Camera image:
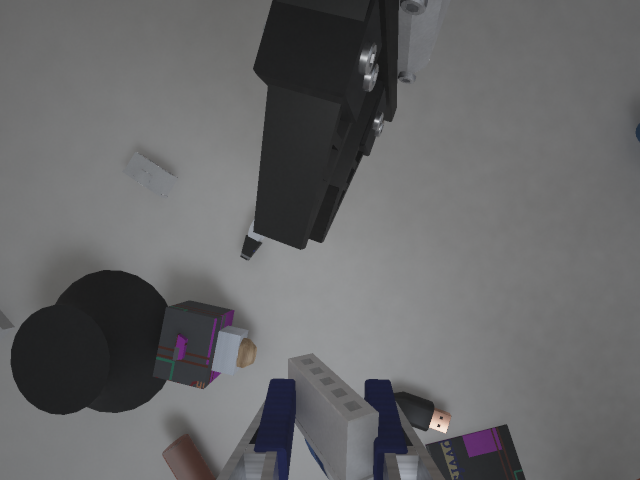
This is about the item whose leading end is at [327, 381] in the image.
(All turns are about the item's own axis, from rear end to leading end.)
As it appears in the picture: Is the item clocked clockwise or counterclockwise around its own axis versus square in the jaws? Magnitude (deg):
counterclockwise, 30 deg
